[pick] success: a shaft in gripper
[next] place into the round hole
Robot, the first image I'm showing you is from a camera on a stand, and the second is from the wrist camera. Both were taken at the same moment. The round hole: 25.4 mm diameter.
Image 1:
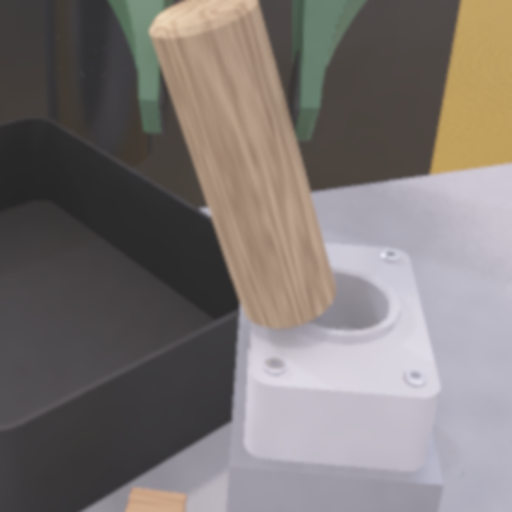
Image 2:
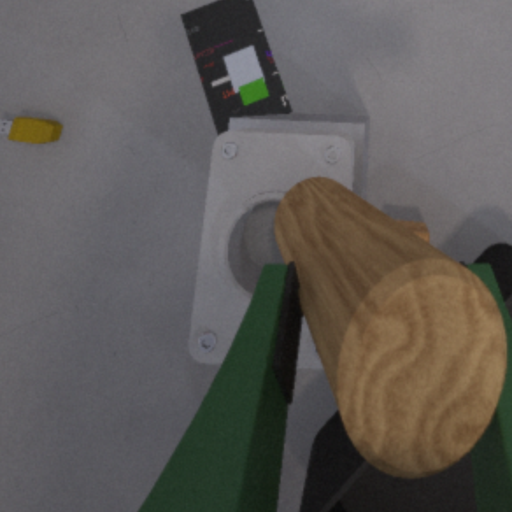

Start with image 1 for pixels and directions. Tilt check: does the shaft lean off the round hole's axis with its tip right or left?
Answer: Right
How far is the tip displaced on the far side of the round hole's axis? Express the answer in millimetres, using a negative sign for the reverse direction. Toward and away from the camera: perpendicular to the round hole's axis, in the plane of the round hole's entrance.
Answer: -11
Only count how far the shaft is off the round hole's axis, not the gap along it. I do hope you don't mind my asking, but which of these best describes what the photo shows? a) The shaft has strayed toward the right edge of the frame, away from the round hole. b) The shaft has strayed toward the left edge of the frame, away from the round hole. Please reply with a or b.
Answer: b
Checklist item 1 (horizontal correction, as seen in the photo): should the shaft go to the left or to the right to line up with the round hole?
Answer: Right
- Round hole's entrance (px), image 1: (338, 297)
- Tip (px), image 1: (290, 301)
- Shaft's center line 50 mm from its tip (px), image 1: (234, 117)
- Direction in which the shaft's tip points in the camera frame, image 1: [0.29, 0.86, 0.43]
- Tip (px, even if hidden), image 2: (315, 219)
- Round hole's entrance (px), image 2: (271, 249)
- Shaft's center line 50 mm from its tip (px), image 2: (369, 288)
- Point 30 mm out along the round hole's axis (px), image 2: (238, 293)
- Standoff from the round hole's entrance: 4 mm
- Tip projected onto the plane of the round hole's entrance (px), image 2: (317, 215)
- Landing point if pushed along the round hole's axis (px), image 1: (289, 316)
